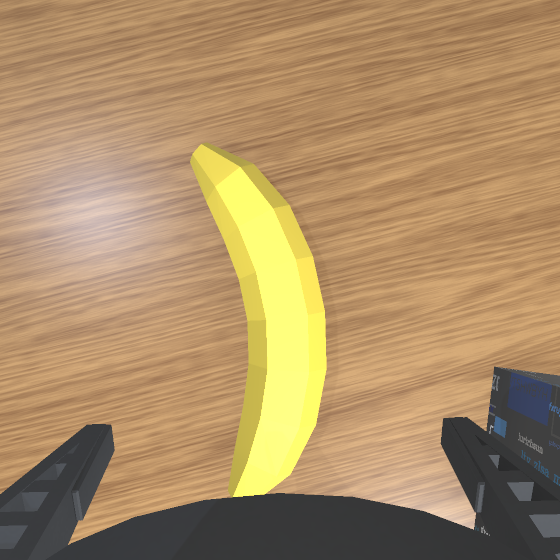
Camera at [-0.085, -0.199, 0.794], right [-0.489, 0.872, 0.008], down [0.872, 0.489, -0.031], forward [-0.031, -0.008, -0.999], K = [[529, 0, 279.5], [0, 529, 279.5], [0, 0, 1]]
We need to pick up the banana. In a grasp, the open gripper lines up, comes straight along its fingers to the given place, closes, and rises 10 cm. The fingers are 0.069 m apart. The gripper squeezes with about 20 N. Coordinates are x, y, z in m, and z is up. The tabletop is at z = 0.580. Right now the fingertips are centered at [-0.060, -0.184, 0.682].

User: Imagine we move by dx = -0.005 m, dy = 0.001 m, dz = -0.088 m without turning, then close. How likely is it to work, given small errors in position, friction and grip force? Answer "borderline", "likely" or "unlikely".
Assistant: borderline

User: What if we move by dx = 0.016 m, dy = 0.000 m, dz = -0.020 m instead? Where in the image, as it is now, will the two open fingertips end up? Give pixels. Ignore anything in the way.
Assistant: [105, 473] and [384, 467]

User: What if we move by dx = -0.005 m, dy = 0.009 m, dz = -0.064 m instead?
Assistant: [204, 386] and [412, 382]

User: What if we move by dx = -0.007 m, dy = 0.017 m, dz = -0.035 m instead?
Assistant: [219, 410] and [469, 405]
